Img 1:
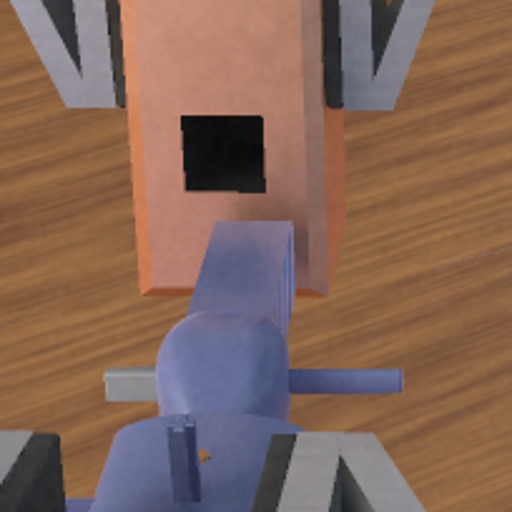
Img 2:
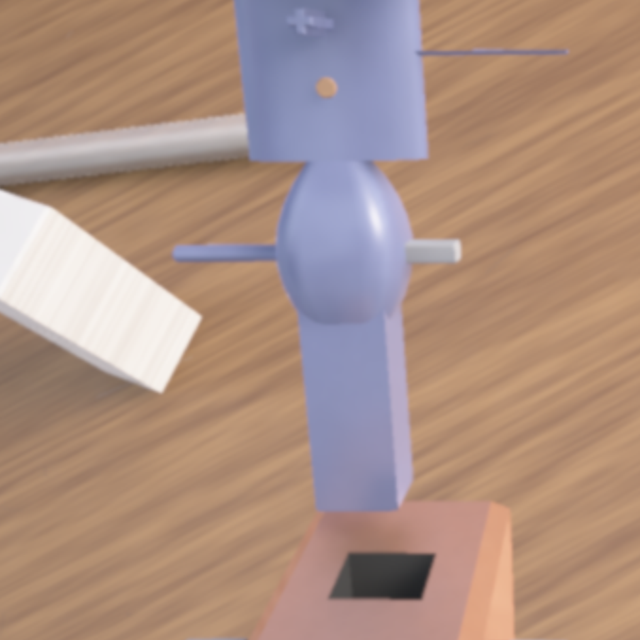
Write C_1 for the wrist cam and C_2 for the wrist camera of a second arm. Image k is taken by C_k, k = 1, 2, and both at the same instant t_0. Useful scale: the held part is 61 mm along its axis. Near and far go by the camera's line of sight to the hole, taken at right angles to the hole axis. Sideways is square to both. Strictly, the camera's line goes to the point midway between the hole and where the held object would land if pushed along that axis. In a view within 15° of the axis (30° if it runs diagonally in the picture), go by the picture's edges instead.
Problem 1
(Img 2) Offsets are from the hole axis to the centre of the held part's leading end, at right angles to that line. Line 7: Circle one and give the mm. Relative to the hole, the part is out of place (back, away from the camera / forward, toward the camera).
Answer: Back, away from the camera, 7.1 mm
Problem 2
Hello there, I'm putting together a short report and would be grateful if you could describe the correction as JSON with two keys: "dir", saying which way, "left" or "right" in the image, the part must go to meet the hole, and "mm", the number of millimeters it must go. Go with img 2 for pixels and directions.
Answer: {"dir": "right", "mm": 0.7}
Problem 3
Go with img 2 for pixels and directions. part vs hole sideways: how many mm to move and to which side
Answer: 0.7 mm, right
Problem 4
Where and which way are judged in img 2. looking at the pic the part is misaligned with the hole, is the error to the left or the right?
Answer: to the left
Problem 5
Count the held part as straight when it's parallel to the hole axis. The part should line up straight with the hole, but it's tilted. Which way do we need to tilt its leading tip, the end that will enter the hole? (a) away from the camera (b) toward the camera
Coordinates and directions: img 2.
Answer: a
